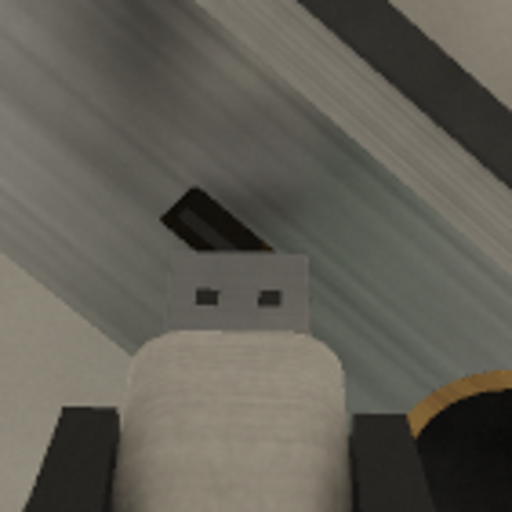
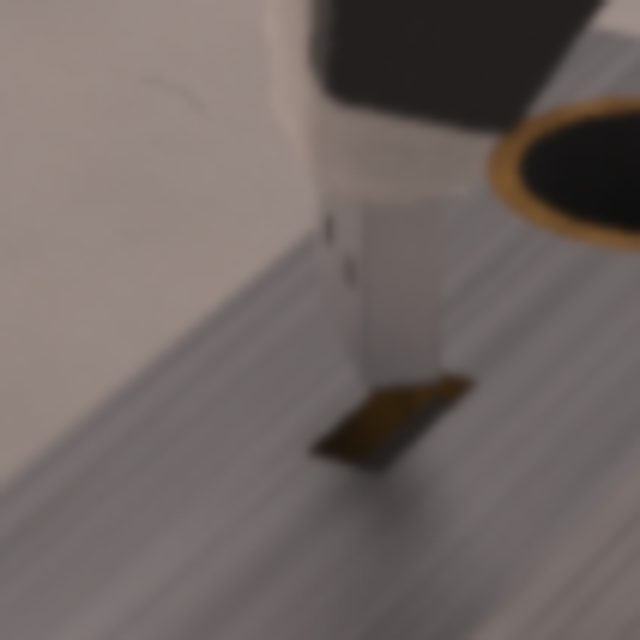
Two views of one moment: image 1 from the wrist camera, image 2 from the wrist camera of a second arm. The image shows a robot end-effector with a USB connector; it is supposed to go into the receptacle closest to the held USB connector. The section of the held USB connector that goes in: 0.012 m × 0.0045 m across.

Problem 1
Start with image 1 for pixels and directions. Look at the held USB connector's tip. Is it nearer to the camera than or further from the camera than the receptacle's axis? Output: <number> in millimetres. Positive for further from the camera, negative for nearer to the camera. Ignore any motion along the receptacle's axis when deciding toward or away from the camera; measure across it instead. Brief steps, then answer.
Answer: Image 1: leading end at (239, 272), receptacle at (226, 243)
Image 2: leading end at (378, 338), receptacle at (393, 416)
Let g be the gap along the axis, d the offset away from image 1's camera, and s the offset to the right in image 1
s ≈ 1.3 mm
In image 1 it looks 2.3 mm out along the axis: 0.62 g + 0.79 d - 0.01 s = 2.3
In image 2 it looks 4.4 mm out along the axis: 0.88 g + 0.1 d + 0.47 s = 4.4
Solving: g = 4.4 mm, d = -0.5 mm
Answer: -0.5
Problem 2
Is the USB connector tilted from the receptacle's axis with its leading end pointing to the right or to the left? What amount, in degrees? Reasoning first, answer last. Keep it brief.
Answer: Leading end at (239, 272)
20 mm back along its center line: (233, 472)
If it were straight, that would be at (231, 470)
The difference has a component of 1.6 px to the right
At about 13.84 px/mm, that's 1.6 / 13.84 = 0.1 mm
Its tail end leans asin(0.1 / 20) = 0° that way
Answer: 0 degrees
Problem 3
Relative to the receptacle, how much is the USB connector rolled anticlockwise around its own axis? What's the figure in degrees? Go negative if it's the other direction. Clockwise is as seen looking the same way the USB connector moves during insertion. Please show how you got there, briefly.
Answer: Across its leading end, its midline runs from (171, 271) to (306, 273)
Matched to the receptacle, that would run from (189, 232) to (287, 312)
So it's rolled about 42° anticlockwise
Answer: +42
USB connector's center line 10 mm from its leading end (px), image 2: (378, 174)
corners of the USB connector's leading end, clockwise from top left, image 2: (317, 294), (392, 287), (441, 383), (364, 391)
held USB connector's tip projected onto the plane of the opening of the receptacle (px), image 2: (379, 406)
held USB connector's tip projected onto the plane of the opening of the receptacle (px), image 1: (240, 238)
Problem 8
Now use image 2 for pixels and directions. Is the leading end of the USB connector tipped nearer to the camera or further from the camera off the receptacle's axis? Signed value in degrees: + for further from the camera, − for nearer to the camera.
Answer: 0
